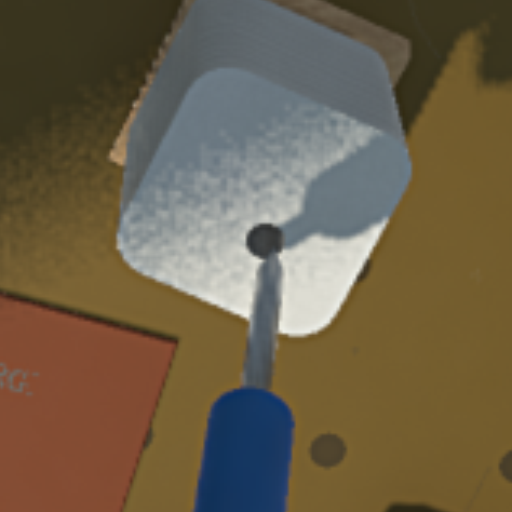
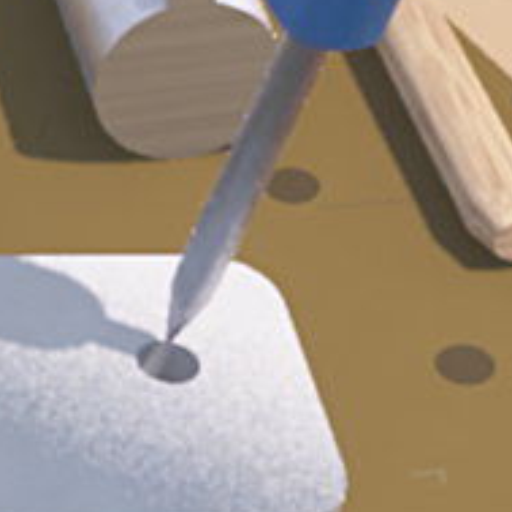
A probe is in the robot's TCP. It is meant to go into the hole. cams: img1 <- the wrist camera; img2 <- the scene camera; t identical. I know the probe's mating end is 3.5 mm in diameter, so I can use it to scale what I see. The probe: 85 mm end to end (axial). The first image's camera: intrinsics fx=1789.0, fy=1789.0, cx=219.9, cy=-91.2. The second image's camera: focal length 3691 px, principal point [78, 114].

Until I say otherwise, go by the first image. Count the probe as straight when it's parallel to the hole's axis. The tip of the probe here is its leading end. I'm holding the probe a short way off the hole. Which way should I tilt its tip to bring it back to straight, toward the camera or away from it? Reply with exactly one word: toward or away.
away

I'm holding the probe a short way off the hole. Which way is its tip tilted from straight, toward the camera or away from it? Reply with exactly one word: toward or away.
toward

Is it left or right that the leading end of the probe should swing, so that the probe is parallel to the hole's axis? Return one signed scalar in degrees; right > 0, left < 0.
-7

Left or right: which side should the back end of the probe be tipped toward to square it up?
Right

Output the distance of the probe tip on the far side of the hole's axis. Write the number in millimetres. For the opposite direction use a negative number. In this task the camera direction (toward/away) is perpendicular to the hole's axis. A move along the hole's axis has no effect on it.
0.6
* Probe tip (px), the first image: [273, 249]
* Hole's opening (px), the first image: [265, 241]
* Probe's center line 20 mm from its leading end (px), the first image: [260, 352]
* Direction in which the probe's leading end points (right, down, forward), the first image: [0.10, -0.41, 0.91]
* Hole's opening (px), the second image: [168, 362]
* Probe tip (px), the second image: [168, 339]
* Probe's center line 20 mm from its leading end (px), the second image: [263, 134]
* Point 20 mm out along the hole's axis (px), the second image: [217, 147]
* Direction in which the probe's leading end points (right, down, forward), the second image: [-0.33, 0.76, 0.56]
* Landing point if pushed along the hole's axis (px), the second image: [165, 352]
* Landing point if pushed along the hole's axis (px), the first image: [273, 244]
